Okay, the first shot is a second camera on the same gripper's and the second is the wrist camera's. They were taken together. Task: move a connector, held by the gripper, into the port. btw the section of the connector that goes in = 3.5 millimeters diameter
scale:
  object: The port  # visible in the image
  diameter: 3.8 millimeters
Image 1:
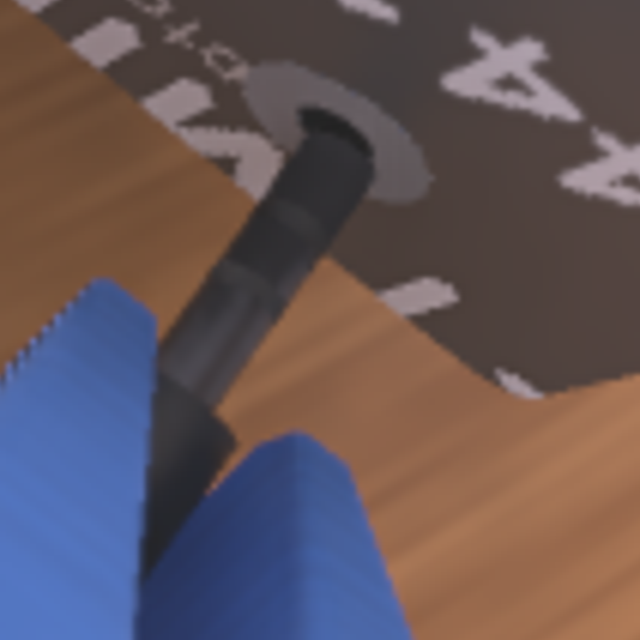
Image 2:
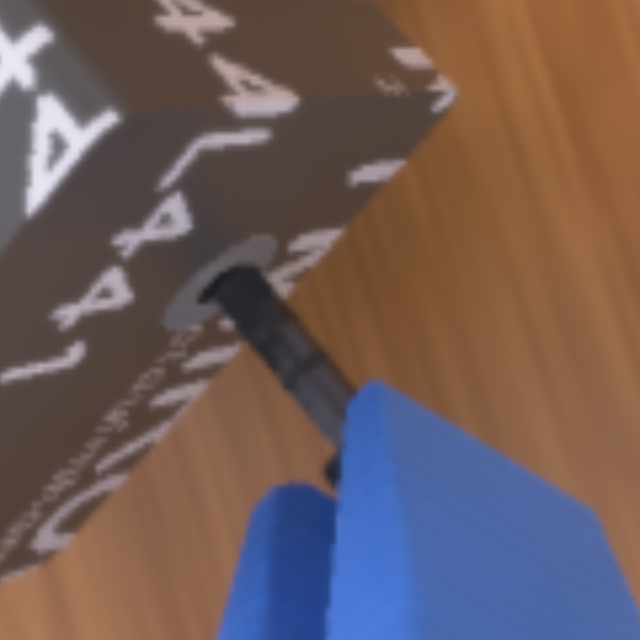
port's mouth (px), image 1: x=335, y=133
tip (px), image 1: x=346, y=148
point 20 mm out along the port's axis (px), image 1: x=73, y=506
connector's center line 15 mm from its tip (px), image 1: x=153, y=424
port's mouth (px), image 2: x=220, y=283
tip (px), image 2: x=230, y=276
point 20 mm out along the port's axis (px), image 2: x=413, y=522
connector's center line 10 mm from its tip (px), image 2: x=324, y=393
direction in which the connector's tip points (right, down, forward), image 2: [-0.63, -0.72, 0.31]
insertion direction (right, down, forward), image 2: [-0.63, -0.71, 0.31]
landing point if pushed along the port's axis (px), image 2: x=228, y=274
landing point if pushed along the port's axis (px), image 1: x=348, y=145
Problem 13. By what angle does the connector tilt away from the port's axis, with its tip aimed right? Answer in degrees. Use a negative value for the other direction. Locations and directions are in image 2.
0
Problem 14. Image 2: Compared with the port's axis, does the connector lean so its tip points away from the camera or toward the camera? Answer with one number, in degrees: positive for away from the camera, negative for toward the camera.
0
